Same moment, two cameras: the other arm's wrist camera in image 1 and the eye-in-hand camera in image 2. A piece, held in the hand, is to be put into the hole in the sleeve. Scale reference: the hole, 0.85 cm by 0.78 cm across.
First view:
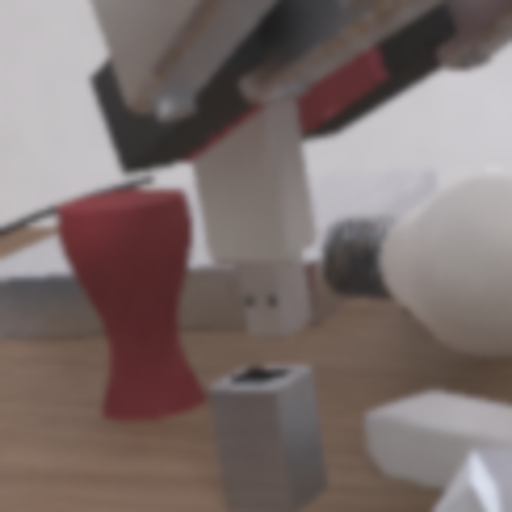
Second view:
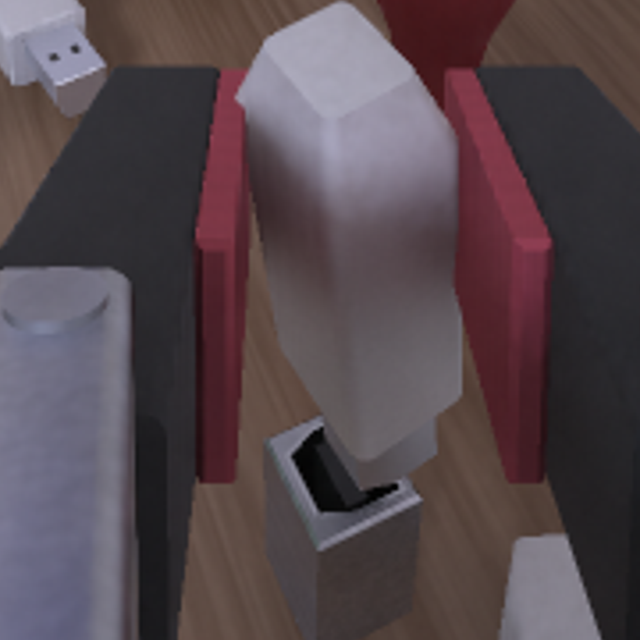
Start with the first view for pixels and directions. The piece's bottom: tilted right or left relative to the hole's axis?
Right
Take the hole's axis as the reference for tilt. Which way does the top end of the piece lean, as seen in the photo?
Left
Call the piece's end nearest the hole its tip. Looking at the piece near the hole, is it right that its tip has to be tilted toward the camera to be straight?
Yes
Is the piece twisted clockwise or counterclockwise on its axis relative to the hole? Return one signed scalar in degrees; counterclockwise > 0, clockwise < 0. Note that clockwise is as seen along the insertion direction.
5.4
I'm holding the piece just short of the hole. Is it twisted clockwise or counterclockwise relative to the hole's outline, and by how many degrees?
Counterclockwise, 5.4 degrees.
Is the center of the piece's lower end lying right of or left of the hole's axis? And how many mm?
Right, 3.4 mm
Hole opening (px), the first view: [260, 376]
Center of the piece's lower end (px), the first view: [277, 328]
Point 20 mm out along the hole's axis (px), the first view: [241, 243]
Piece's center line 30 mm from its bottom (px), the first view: [243, 130]
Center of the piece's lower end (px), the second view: [376, 440]
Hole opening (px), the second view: [341, 466]
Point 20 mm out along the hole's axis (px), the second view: [347, 325]
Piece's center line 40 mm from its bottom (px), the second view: [346, 145]
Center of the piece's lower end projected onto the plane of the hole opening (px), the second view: [373, 486]
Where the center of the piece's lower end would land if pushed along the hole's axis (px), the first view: [283, 373]
